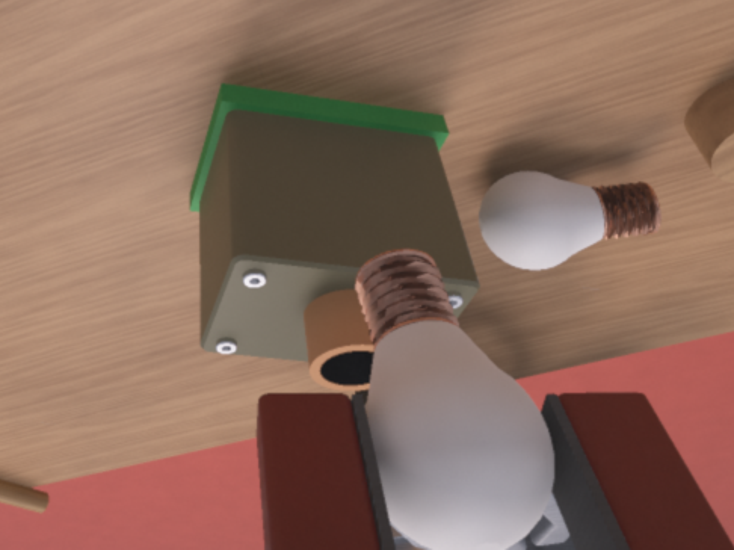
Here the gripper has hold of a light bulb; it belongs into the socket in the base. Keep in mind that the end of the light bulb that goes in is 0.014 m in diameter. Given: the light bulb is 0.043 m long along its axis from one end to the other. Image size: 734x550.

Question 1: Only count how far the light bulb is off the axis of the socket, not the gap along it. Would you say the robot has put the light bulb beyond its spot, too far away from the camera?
No

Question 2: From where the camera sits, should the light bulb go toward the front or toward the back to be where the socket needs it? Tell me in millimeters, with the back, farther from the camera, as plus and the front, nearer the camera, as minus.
+39.1 mm

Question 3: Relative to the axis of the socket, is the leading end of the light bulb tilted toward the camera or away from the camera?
away

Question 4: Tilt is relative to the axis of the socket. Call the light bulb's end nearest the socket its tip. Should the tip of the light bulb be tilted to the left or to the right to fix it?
The tip should be tilted to the right.

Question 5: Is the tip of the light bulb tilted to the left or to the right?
The tip is tilted to the left.

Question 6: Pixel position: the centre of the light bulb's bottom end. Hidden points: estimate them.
(395, 273)

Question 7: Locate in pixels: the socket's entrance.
(355, 368)

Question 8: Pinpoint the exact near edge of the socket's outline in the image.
(351, 350)

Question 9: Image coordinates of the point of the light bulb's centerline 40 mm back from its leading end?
(478, 527)

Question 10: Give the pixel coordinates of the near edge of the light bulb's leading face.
(391, 248)

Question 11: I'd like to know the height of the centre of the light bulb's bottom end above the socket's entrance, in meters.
0.0047 m

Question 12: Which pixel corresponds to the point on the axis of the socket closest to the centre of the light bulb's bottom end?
(358, 390)

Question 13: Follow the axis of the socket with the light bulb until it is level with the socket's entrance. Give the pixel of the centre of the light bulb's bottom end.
(390, 250)
